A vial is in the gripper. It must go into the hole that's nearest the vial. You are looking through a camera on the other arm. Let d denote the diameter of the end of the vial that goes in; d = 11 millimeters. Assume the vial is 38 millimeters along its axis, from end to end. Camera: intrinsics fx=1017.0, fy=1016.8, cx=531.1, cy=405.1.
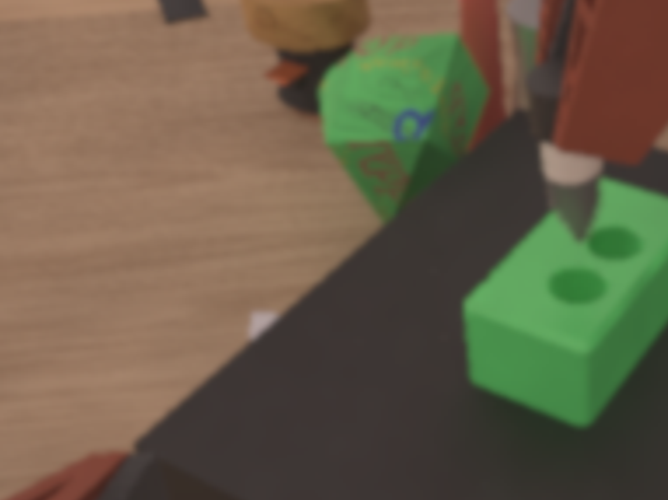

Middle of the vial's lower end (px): (581, 240)
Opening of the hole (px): (578, 284)
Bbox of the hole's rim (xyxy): [548, 266, 607, 303]
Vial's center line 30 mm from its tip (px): (566, 114)
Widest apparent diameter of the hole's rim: 59 px
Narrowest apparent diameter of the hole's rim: 37 px
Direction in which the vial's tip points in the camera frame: [0.13, 0.67, 0.74]
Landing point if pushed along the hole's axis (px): (580, 275)
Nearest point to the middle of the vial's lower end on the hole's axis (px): (578, 250)
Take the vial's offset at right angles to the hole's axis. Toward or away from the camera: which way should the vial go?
Toward the camera
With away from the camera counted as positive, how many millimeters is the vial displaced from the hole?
3.1 mm
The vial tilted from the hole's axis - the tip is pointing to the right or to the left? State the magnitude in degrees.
Right, 6°
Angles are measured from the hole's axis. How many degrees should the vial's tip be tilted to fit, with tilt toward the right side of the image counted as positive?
-6°
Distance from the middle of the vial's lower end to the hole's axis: 3.2 mm
